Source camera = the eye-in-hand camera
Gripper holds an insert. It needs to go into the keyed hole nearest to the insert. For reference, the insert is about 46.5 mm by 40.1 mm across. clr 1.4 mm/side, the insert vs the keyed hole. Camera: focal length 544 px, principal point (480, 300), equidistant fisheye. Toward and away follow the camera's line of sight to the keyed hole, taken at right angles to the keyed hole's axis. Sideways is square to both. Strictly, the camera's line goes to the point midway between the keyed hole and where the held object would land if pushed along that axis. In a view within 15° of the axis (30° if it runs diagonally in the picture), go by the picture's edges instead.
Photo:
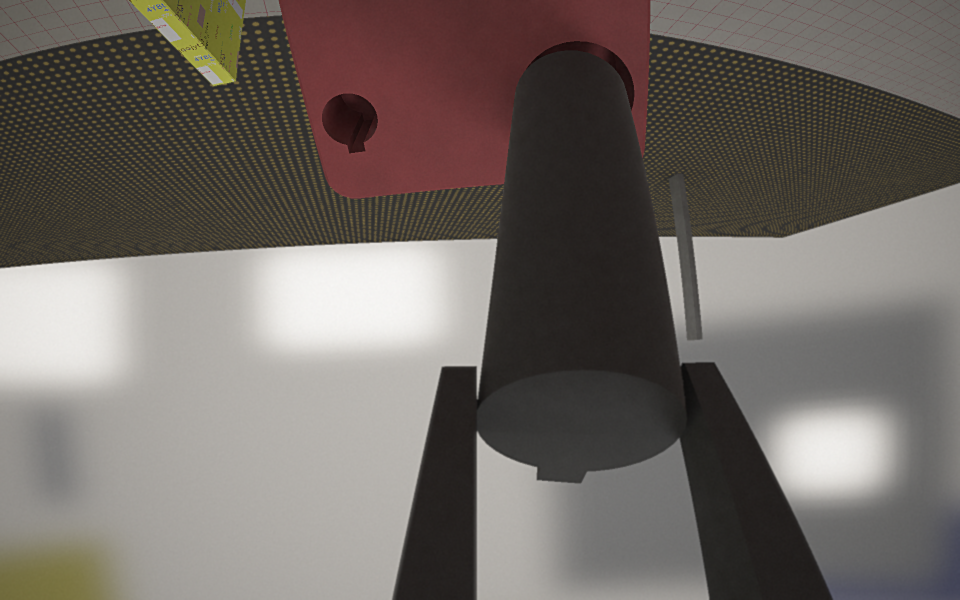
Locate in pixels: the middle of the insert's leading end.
(571, 101)
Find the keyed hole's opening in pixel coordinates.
(576, 97)
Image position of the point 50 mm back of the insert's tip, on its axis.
(575, 183)
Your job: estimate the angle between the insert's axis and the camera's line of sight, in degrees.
28°
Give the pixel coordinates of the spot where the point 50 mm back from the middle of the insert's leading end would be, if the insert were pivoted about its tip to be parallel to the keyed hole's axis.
(596, 168)
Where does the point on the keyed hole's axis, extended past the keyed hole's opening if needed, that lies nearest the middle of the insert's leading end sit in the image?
(578, 100)
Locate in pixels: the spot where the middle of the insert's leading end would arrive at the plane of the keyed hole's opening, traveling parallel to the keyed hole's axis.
(569, 98)
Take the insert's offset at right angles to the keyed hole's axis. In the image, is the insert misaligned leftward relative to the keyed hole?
Yes
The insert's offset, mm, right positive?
-3 mm
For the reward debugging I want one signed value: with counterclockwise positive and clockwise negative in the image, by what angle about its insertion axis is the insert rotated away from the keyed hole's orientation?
-8°
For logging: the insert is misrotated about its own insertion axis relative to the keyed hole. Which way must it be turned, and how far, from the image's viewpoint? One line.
counterclockwise 8 degrees
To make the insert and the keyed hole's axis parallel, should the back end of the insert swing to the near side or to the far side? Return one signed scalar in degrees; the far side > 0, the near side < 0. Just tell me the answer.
-3
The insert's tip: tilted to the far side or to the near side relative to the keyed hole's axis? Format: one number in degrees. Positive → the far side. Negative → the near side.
-3
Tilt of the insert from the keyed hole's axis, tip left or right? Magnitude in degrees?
Right, 8°
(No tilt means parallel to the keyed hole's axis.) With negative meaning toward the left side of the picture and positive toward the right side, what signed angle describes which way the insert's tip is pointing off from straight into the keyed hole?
+8°
